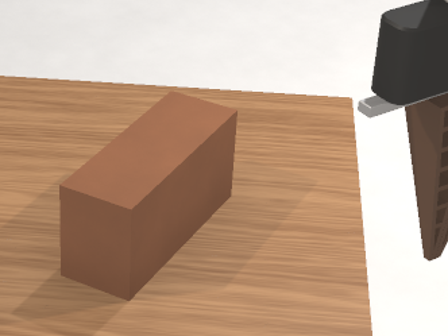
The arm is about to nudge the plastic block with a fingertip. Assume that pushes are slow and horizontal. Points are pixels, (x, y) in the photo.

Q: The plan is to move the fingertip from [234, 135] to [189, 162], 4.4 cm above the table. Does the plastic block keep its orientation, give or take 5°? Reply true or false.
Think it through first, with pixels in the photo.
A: In the photo, it goes mostly left.
The center of mass is at [151, 190]. Projected to the push's height, it's at [151, 184].
The push's line passes through the center of mass.
Pushing left, through the center of mass, slides it with almost no turn.
Answer: true
